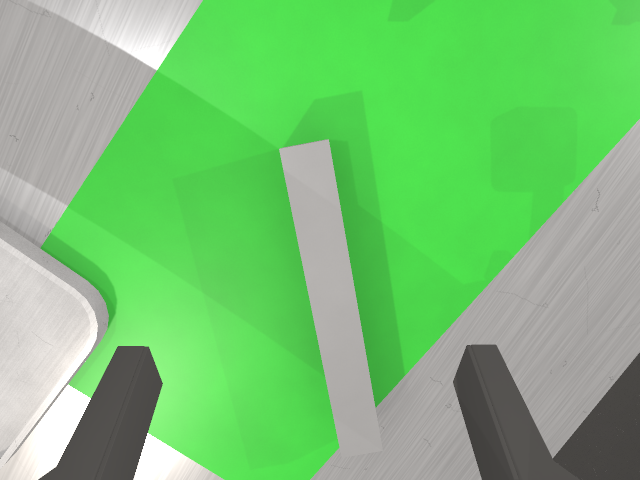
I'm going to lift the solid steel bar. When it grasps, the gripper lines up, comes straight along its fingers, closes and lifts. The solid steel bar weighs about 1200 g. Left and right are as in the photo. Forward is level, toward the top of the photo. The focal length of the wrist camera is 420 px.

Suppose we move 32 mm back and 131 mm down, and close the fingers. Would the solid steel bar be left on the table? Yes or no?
No
